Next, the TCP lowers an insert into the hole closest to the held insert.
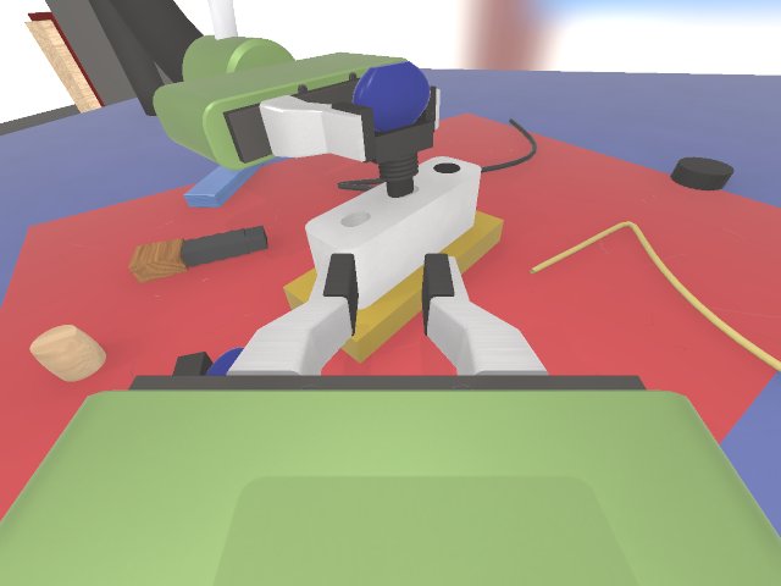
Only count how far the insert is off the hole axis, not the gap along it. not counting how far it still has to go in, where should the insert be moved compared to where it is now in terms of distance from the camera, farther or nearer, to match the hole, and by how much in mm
farther, 3 mm
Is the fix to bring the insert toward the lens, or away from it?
Away from the lens, 3 mm.
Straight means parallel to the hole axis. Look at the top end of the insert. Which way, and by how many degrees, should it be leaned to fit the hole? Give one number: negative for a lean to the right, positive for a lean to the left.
-3°
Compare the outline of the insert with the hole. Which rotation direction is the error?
Clockwise
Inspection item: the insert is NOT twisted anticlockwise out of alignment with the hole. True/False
True
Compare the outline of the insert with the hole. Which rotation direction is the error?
Clockwise
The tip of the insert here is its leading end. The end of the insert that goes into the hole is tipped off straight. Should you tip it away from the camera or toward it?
away
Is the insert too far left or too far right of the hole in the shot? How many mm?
Left, 3 mm
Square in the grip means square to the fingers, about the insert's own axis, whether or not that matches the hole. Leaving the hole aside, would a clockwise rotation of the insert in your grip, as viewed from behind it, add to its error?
Yes
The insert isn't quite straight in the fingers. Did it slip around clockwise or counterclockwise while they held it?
It slipped around clockwise, 15 degrees.
